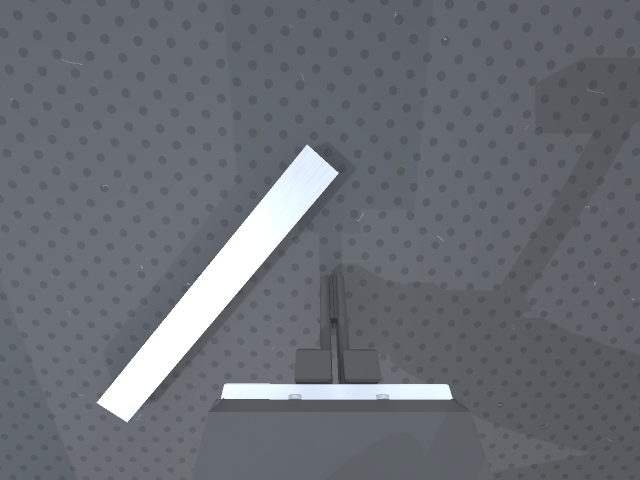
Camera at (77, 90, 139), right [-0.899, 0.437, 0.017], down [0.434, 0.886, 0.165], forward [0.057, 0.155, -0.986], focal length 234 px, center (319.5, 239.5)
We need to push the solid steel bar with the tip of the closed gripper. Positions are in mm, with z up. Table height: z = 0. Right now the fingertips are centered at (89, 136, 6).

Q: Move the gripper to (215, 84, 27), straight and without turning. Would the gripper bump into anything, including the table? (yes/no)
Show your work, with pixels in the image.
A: Path of the gripper's tip: (331, 282) to (64, 312)
Height above the table: 6 mm to 27 mm
After 49 mm, a finger hits the solid steel bar at (235, 294).
Answer: yes
